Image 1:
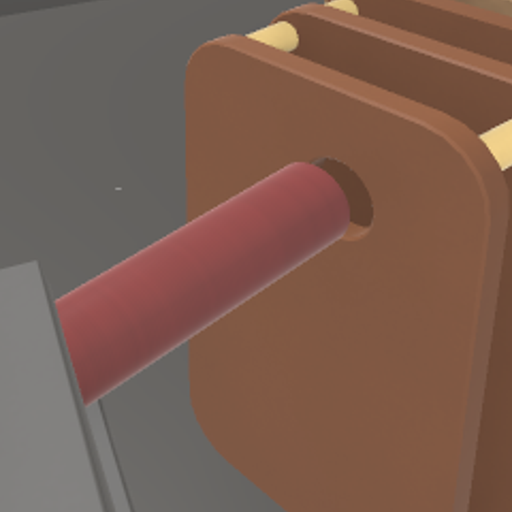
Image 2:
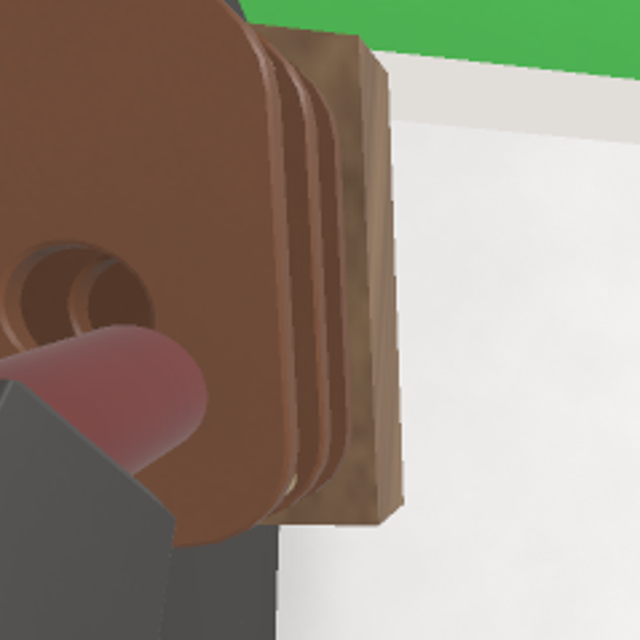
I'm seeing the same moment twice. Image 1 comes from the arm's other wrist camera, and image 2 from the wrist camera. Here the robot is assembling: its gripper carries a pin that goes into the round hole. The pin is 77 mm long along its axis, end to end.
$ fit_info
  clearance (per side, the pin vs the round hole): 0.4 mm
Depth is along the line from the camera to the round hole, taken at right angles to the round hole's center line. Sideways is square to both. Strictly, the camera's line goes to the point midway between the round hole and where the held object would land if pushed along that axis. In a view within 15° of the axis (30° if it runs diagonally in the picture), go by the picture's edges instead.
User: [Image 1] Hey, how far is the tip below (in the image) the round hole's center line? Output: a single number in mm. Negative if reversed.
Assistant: -1

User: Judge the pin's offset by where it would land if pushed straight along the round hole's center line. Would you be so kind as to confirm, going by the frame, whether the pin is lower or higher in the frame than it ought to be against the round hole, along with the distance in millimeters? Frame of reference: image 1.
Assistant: Higher, 1 mm

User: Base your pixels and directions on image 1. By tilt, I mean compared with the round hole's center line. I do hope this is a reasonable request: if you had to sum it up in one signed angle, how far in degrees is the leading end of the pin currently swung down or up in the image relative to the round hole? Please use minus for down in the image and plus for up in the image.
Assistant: +3.4°

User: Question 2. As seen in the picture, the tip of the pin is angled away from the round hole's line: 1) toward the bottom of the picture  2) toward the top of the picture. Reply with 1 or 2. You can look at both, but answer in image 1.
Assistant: 2

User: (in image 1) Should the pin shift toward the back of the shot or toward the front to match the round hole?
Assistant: Toward the back

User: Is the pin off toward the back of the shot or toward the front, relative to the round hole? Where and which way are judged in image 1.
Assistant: Toward the front

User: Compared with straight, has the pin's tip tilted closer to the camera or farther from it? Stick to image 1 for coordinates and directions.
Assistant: Farther from the camera.

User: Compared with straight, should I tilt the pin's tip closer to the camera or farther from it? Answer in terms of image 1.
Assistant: Closer to the camera.

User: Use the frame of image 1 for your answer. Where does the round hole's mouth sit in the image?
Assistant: (335,198)

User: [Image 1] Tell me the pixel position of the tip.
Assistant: (319,197)

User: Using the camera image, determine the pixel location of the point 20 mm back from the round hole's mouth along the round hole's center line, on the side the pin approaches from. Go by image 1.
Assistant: (231,252)

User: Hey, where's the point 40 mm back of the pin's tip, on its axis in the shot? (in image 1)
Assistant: (93,338)

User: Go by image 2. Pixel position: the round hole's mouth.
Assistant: (77,310)

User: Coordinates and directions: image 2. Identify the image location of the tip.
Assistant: (140,387)

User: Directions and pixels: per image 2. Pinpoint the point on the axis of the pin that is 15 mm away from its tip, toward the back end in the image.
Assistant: (82,414)

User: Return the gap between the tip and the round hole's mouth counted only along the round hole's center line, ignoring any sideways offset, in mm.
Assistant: 11 mm

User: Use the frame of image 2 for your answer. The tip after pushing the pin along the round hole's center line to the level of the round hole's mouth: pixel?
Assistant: (178,383)

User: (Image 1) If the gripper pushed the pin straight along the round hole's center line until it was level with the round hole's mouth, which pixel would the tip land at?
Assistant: (376,168)

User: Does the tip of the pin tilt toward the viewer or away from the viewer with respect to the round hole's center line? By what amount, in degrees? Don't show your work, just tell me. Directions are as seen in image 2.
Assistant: Away, 0.6°
